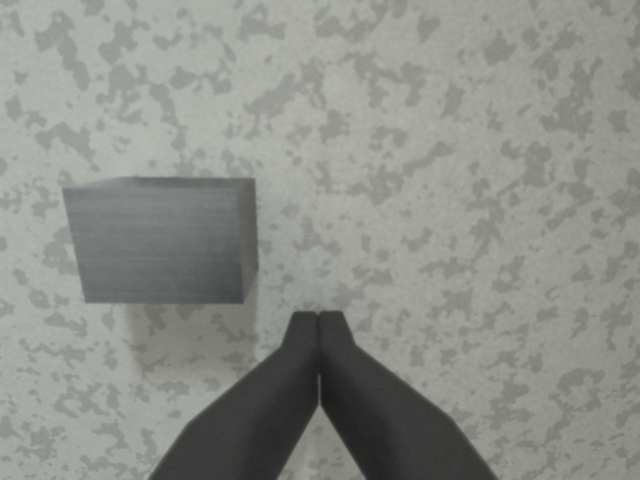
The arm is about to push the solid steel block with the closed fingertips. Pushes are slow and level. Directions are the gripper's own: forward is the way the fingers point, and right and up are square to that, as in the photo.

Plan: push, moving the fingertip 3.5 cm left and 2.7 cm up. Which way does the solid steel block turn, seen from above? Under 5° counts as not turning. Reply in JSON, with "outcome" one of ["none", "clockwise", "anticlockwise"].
{"outcome": "none"}

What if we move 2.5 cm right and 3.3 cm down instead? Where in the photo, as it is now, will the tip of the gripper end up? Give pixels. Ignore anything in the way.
(394, 425)

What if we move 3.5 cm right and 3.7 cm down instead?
(422, 433)
